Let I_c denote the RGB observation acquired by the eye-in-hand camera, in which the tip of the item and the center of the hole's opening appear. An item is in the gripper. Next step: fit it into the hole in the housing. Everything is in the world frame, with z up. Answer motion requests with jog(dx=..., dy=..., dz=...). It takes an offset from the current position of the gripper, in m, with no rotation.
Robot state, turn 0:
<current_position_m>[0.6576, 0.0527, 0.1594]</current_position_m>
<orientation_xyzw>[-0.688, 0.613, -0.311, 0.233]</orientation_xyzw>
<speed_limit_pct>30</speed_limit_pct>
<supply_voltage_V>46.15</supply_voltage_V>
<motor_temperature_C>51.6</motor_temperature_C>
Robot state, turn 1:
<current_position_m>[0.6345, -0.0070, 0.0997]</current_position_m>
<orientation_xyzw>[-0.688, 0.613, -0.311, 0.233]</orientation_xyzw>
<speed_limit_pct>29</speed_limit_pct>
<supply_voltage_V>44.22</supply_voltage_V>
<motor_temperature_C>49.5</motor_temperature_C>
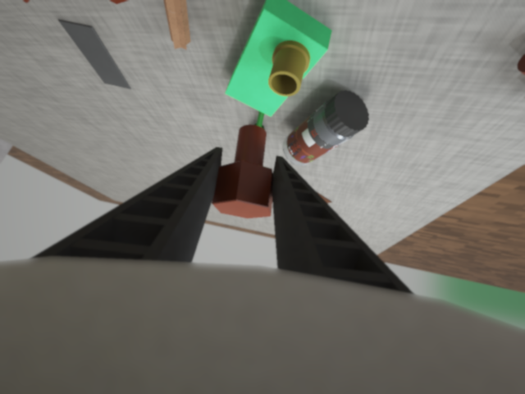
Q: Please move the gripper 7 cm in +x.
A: jog(dx=0.0700, dy=0.0000, dz=0.0000)
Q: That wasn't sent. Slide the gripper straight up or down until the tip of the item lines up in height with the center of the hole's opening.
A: jog(dx=0.0000, dy=0.0000, dz=-0.0395)
